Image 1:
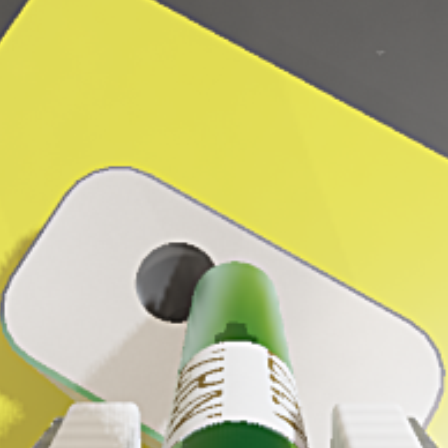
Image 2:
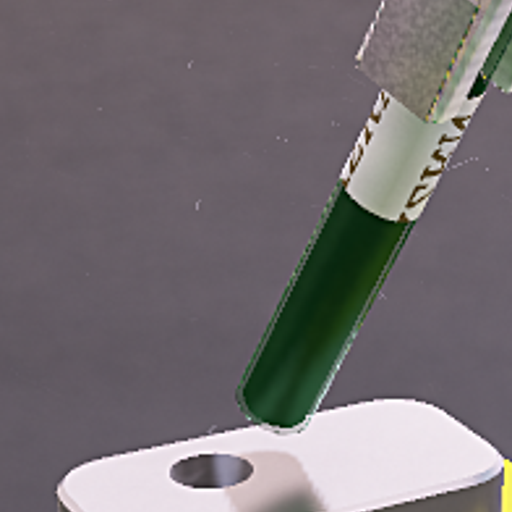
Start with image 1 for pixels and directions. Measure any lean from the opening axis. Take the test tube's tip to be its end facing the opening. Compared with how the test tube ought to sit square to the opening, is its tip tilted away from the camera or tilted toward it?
Away from the camera

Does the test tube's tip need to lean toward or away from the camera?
It needs to lean toward the camera.

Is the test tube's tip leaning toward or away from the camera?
It's leaning away from the camera.

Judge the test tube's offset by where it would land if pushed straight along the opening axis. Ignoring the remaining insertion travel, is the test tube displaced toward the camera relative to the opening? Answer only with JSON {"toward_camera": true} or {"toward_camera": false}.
{"toward_camera": true}

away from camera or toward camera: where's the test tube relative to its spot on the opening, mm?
toward camera, 8.3 mm

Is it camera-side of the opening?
Yes.

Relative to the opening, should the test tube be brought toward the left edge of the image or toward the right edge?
It should be brought toward the left edge.

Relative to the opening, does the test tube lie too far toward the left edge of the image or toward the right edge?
It lies too far toward the right edge.
